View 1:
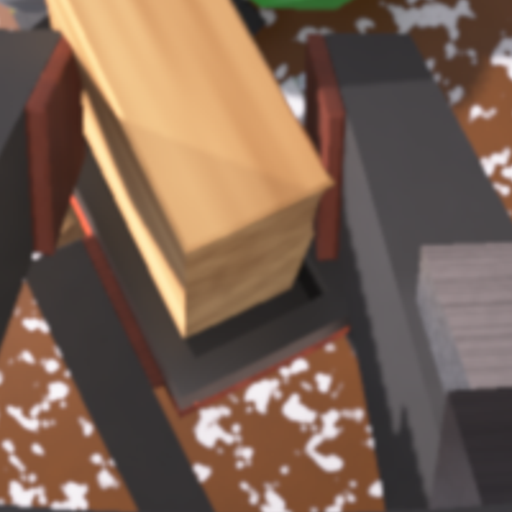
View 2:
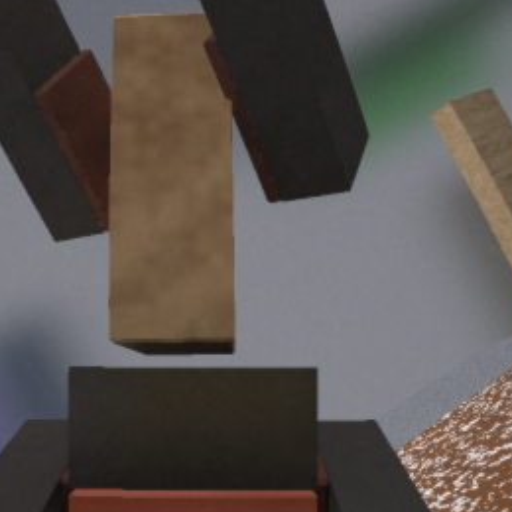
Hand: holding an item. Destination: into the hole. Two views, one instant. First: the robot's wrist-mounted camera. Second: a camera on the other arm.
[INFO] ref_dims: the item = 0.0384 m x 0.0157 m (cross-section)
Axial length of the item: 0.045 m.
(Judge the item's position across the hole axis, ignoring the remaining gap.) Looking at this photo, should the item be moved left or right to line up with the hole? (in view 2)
It should be moved right.

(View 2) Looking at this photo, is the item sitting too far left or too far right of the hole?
It's sitting too far left.

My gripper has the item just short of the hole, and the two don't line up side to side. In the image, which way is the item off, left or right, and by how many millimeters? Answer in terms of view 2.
Left, 3 mm
